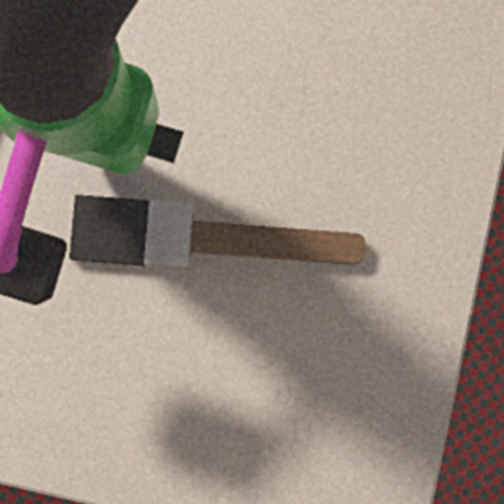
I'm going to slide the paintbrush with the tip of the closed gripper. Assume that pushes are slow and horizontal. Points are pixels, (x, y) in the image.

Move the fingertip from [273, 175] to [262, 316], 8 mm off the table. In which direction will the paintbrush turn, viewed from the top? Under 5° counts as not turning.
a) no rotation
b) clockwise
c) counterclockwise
b
